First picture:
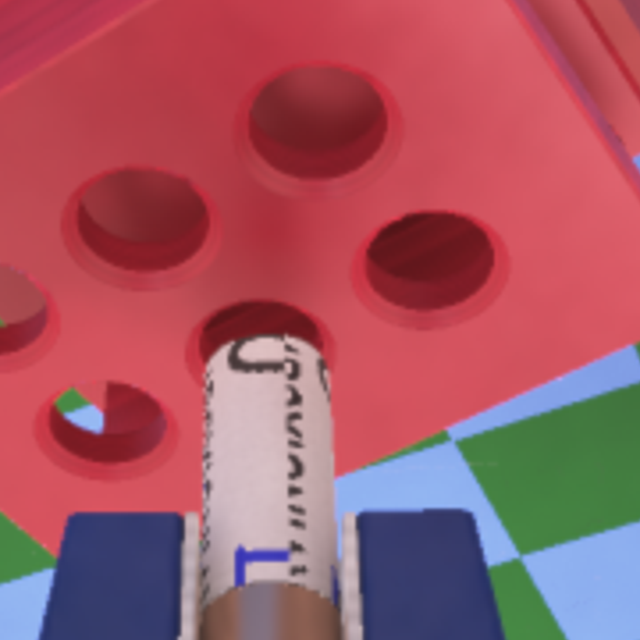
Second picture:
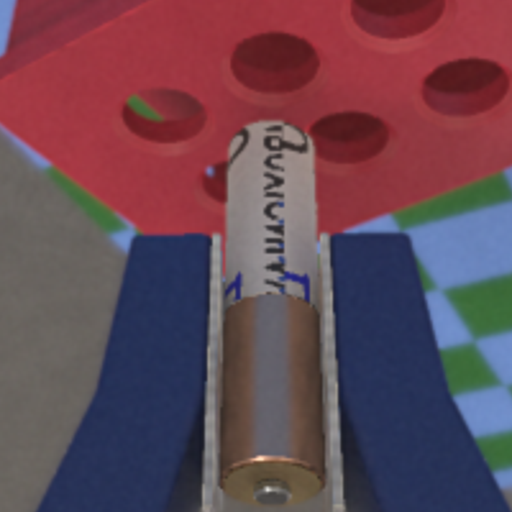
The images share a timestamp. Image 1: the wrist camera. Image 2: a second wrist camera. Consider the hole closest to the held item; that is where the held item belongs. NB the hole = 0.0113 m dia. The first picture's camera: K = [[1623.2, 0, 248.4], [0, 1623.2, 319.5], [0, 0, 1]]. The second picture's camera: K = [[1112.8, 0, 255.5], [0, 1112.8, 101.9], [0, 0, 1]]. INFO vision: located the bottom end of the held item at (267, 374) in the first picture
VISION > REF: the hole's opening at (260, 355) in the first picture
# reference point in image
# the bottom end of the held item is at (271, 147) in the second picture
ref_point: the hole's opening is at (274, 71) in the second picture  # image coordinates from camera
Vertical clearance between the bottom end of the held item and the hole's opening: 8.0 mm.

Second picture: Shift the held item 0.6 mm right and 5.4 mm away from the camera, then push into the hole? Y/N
No. That move goes the wrong way. Swing the held item's back end 3° away from the camera, pivoting on its tip. Shift the held item 0.6 mm right and 5.4 mm towards the camera. Then slide it straight in.

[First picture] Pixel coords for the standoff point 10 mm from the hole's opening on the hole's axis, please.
(261, 435)

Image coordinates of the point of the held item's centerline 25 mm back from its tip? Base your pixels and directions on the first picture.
(270, 621)

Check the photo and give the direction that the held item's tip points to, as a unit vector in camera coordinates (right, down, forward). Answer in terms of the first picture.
[0.00, -0.71, 0.71]

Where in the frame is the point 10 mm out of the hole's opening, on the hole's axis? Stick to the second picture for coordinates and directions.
(275, 132)

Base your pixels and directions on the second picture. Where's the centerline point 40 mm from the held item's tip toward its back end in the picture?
(272, 447)

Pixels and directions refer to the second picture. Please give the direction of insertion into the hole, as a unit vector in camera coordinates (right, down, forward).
[0.00, -0.75, 0.66]

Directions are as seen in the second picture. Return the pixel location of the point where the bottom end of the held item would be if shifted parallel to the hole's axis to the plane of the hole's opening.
(270, 99)

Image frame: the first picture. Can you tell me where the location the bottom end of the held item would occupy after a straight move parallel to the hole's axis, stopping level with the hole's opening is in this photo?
(266, 311)
